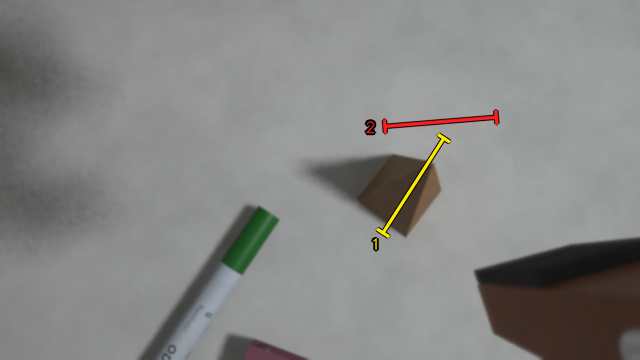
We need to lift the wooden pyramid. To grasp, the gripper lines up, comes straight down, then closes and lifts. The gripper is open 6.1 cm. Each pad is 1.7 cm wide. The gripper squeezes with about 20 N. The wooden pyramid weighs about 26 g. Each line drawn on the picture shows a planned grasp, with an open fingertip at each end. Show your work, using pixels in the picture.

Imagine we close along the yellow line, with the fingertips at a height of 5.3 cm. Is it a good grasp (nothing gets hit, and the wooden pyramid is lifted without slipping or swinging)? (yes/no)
Open fingertips: (383, 232) and (443, 138)
Way in: clear.
The fingers overlap it by 2.6 cm from their tips.
Width at the pads: 1.3 cm
Once gripped, the pads press on it about 15° from head-on.
Weight: about 26 g
Center of mass: (405, 188), 0.0 cm horizontally from the middle of where it's gripped
The pads can hold that.
Answer: yes
